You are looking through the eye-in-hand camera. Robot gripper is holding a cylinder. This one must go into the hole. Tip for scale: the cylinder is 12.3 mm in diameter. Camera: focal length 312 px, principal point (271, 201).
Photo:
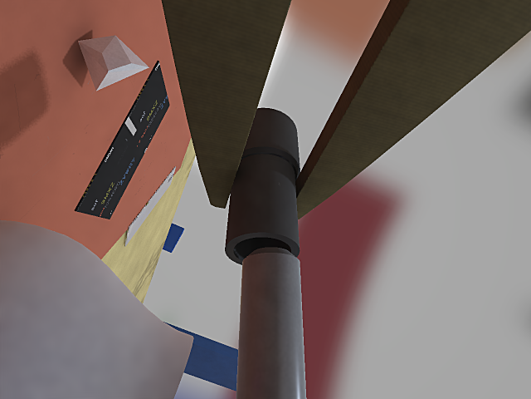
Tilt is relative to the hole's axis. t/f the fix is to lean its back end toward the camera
true
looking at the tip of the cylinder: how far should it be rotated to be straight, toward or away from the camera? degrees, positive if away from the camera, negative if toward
+7°
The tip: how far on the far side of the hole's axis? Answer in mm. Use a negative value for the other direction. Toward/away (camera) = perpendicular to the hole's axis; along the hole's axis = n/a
0
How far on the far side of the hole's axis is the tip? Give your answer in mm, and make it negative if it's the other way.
0
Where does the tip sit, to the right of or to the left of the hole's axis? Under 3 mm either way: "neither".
neither
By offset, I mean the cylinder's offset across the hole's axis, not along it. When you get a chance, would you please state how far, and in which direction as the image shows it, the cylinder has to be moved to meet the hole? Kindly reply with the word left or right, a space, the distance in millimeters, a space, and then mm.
left 2 mm
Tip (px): (271, 254)
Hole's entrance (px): (262, 252)
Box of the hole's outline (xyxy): [233, 237, 291, 264]
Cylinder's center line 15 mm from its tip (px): (271, 327)
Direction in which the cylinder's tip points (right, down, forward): [0.00, -0.87, 0.50]
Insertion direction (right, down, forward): [0.00, -0.80, 0.60]
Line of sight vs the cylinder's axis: 70°
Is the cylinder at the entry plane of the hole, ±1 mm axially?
Yes
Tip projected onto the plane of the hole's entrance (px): (271, 251)
